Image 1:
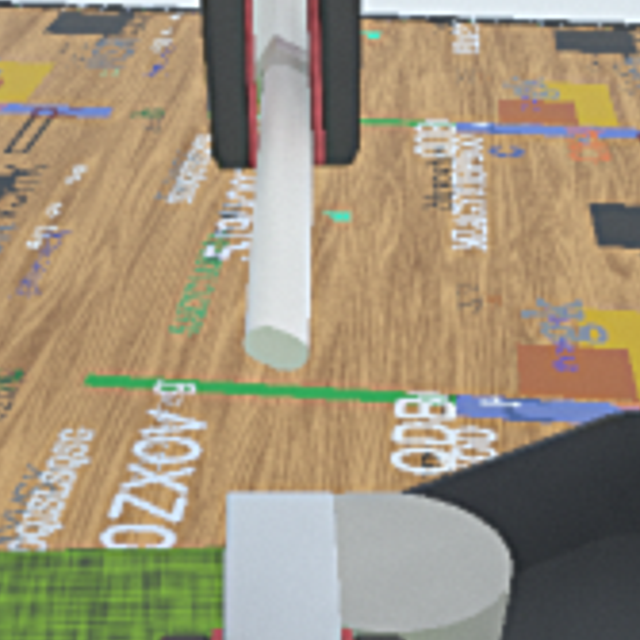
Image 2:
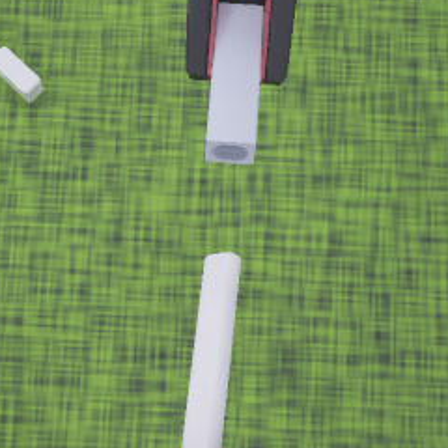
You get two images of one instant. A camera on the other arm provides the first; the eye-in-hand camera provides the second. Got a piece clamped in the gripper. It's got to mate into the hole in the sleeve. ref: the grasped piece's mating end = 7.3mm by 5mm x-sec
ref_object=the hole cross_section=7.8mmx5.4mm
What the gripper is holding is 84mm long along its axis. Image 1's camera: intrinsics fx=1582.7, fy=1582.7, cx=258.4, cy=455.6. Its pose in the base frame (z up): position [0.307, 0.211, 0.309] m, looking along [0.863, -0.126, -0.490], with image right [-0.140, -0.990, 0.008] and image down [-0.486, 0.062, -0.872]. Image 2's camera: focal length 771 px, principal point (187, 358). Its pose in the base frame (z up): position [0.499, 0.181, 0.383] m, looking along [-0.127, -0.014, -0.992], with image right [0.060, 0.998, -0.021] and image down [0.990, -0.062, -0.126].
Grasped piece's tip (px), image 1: (276, 348)
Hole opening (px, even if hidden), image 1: (279, 522)
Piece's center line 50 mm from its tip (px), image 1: (287, 114)
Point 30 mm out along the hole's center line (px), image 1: (277, 341)
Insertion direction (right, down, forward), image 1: [0.00, 0.64, -0.77]
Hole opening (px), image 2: (230, 152)
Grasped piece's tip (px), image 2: (222, 259)
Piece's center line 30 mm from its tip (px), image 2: (206, 405)
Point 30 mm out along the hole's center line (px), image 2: (220, 284)
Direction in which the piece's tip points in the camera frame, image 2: [0.12, -0.93, 0.34]
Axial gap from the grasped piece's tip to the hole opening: 25.6 mm
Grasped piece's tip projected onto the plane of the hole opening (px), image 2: (231, 146)
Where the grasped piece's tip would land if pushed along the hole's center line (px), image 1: (278, 505)
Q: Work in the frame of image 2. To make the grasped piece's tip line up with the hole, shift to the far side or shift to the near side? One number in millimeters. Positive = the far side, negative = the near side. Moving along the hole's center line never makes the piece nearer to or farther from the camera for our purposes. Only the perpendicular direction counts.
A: 2.2
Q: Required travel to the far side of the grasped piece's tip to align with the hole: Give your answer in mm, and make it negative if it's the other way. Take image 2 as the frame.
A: 2.2
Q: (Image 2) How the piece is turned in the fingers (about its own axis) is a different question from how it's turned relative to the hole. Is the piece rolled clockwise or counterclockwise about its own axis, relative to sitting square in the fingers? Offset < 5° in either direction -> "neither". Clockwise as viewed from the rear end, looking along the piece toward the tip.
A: Counterclockwise
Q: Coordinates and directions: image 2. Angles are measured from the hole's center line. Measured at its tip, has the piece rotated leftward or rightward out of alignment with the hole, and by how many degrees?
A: Rightward, 2°
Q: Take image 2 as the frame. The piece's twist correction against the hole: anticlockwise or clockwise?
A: The twist correction is clockwise.
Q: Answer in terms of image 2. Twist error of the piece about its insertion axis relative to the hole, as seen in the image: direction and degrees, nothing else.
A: counterclockwise 29°
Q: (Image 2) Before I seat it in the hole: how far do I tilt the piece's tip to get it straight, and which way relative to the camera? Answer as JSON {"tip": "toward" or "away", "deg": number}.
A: {"tip": "toward", "deg": 2}
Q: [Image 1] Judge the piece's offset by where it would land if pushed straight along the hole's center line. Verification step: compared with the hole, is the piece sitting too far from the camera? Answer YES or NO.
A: NO
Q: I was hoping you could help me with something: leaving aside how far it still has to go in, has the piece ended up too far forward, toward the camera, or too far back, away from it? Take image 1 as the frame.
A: forward
